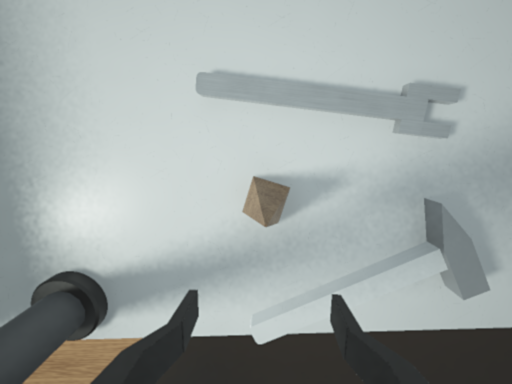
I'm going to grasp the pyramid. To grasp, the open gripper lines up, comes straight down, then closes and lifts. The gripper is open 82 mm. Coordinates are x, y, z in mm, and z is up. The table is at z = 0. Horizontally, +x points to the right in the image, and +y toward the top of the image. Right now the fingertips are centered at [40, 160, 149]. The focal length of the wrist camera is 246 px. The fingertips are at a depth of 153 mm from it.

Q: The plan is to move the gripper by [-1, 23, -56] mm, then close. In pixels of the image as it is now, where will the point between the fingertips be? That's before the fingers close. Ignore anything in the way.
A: [263, 237]

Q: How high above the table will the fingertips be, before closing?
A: 93 mm

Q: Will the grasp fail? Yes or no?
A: Yes
